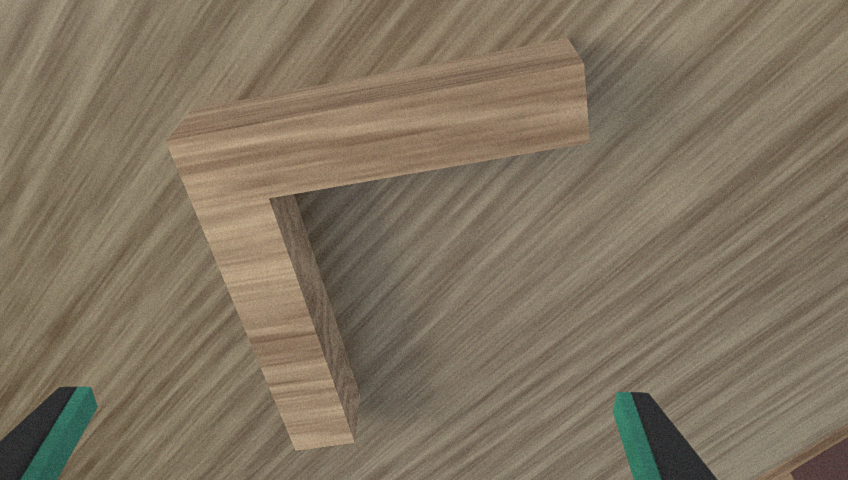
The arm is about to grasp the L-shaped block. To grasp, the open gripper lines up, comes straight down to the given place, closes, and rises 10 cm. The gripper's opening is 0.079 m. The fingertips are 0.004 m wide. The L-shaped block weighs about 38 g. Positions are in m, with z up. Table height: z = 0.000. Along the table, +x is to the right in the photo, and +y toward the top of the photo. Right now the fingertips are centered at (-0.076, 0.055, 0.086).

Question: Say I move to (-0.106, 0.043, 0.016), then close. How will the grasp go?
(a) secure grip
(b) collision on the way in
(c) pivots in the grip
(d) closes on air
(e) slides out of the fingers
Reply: a
